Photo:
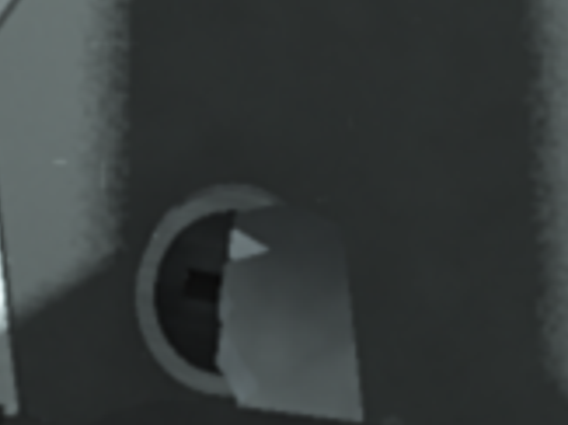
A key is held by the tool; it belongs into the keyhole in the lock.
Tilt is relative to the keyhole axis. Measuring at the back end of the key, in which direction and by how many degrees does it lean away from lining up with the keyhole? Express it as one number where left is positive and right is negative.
+2°
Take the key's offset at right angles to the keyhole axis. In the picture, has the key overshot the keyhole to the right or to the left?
It has overshot to the right.
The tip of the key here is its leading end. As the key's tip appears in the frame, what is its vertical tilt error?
Tip tilted up
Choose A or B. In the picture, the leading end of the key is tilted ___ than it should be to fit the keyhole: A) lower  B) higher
B
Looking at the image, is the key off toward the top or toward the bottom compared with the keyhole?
It's off toward the top of the image.
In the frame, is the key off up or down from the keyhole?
up
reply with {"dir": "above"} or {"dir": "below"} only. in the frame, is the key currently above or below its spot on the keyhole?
{"dir": "above"}
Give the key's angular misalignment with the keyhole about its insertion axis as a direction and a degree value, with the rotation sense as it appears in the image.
anticlockwise 4 deg
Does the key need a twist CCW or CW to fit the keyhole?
It needs a 4° twist CW.
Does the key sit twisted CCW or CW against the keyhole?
It sits twisted 4° CCW.
